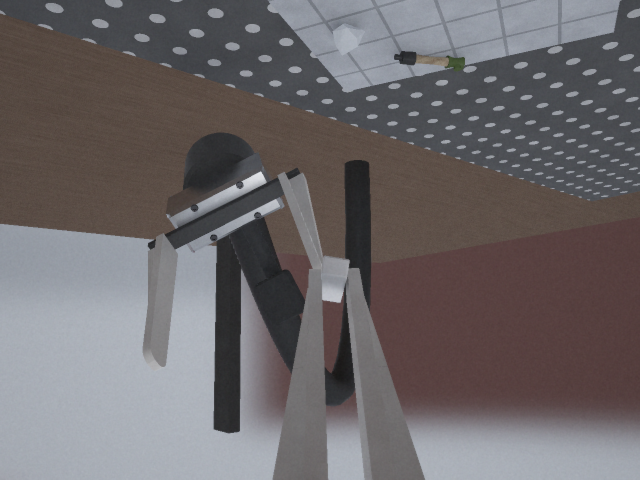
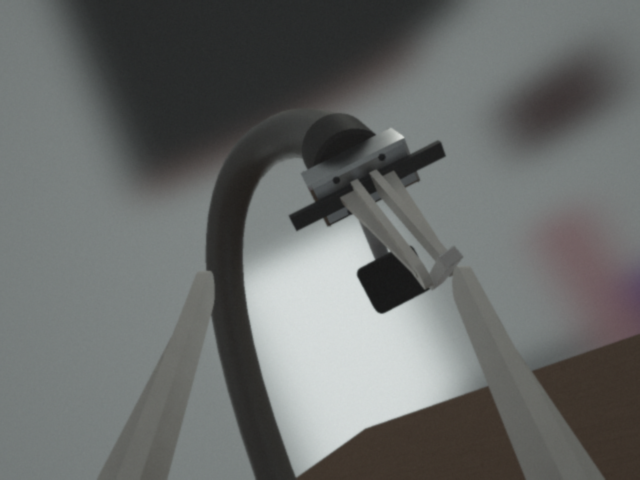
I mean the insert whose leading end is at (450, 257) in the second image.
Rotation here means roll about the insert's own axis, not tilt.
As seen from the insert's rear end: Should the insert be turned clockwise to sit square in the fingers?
no
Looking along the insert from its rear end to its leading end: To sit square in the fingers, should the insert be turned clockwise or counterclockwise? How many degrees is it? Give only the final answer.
counterclockwise, 10°
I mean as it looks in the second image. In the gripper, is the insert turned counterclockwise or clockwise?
counterclockwise
